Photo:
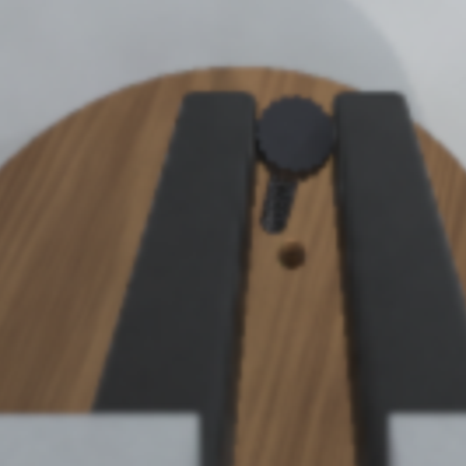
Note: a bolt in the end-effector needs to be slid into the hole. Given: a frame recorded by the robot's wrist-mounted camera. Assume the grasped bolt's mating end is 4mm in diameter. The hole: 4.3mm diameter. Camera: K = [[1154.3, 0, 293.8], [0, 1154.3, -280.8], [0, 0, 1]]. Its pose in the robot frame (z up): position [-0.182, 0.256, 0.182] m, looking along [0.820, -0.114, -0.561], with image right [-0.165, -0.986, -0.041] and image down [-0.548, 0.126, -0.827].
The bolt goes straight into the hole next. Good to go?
No. Swing the bolt's back end 7.6 degrees left and 11.9 degrees away from the camera, pivoting on its tip. Move the bolt 2.1 mm right and 4.1 mm away from the camera. Then guide it straight in.
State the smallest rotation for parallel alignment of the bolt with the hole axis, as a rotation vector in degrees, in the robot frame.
[-7, 12, 0]
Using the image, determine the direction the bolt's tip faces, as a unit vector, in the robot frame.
[0.21, 0.12, -0.97]
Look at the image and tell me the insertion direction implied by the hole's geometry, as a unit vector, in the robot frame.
[0.00, 0.00, -1.00]
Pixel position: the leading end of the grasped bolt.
(273, 221)
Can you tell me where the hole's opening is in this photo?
(291, 254)
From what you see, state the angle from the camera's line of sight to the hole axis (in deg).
31.1
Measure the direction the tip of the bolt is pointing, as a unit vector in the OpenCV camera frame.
[-0.11, 0.70, 0.71]
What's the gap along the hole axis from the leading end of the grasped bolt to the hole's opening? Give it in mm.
15.1 mm
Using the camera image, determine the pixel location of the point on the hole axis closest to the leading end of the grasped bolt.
(287, 192)
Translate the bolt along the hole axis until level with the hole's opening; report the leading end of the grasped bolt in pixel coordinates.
(279, 282)
